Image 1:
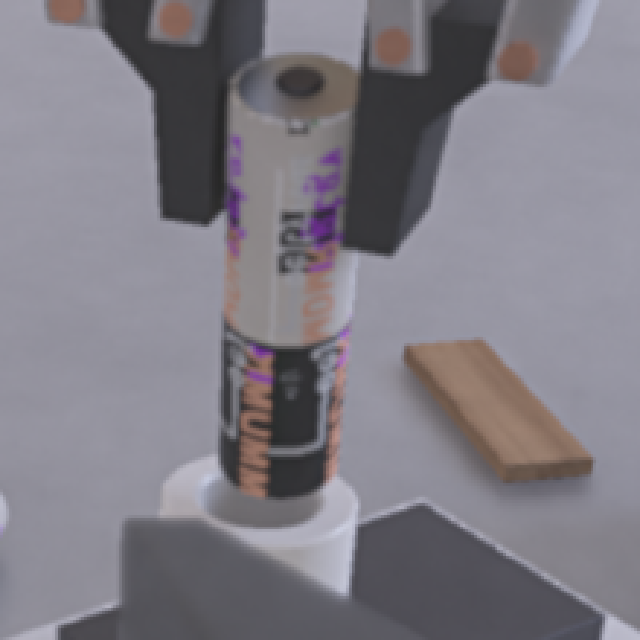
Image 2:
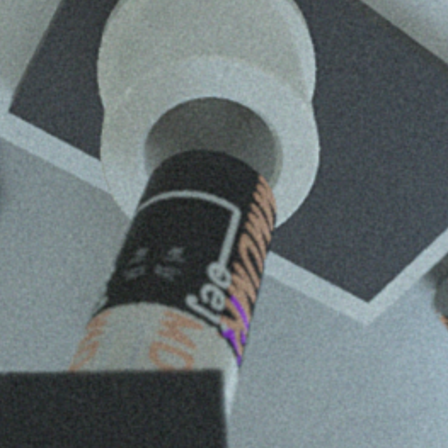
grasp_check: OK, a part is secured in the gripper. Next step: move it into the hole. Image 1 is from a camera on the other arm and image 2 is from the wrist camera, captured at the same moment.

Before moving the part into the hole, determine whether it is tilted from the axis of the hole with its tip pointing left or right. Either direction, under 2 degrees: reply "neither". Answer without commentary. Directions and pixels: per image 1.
neither
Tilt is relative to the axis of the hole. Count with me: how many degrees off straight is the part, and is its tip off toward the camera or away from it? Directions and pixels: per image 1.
13 degrees, away from the camera.
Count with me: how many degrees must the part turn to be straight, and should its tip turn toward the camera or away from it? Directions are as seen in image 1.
13 degrees, toward the camera.
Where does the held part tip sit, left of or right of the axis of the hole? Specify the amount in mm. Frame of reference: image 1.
right, 2.4 mm
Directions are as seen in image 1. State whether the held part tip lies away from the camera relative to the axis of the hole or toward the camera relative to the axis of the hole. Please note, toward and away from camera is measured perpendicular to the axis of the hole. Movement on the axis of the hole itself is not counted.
toward
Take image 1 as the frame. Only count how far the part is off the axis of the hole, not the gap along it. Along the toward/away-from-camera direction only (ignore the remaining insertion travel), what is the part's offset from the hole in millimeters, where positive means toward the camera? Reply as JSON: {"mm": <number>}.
{"mm": 0.7}
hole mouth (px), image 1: [259, 496]
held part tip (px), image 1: [277, 461]
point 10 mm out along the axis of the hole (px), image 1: [263, 439]
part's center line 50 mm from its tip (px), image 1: [294, 184]
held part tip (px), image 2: [211, 205]
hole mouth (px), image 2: [210, 162]
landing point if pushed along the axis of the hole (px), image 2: [210, 177]
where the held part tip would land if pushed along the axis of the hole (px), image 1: [274, 499]
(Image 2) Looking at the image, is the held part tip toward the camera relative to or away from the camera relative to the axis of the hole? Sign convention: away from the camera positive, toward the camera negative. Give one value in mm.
2.5
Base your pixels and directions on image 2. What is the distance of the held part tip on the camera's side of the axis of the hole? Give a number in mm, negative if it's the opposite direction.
-2.5
